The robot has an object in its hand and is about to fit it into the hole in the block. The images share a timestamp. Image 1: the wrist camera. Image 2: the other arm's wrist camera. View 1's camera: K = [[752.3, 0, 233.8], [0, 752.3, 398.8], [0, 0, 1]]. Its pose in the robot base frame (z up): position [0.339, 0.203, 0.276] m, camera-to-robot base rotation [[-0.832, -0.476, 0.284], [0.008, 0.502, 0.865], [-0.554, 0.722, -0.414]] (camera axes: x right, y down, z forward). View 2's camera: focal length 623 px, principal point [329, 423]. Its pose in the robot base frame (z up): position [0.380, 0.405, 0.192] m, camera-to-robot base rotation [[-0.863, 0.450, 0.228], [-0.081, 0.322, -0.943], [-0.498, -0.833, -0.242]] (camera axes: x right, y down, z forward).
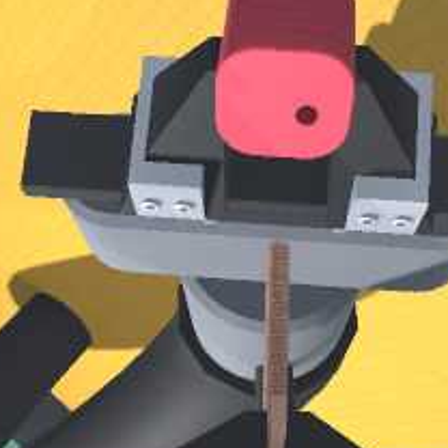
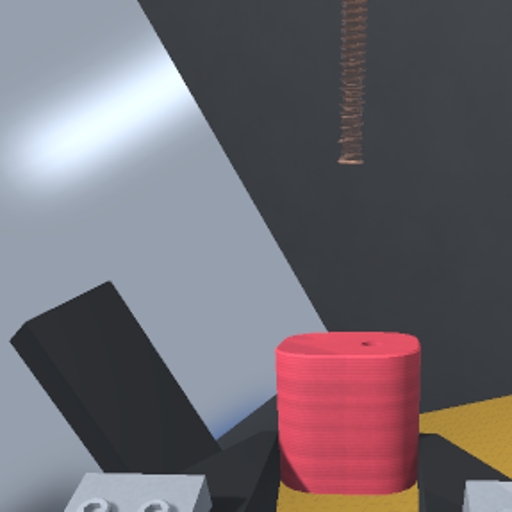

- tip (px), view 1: [278, 246]
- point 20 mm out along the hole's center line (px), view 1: [302, 192]
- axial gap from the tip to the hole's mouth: 29.1 mm

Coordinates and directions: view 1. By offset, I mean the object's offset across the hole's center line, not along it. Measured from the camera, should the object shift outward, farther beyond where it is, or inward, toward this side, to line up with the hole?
Inward

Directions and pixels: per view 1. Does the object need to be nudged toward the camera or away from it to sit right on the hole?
Toward it
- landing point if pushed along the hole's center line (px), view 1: [286, 132]
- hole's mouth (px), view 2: [373, 343]
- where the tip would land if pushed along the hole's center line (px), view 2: [352, 348]

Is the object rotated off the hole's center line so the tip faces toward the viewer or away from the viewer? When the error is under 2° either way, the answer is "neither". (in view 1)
toward

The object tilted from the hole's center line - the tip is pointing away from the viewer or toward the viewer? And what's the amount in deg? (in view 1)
toward, 7°
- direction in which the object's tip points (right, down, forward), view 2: [-0.01, 0.91, 0.42]

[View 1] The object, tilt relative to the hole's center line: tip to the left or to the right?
left

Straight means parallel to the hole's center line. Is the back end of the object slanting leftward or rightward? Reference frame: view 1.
It slants rightward.
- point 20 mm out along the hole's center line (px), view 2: [373, 224]
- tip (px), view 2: [350, 163]
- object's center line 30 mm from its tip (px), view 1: [275, 409]
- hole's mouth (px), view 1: [306, 115]

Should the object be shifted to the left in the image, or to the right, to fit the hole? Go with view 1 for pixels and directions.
It should be shifted to the right.
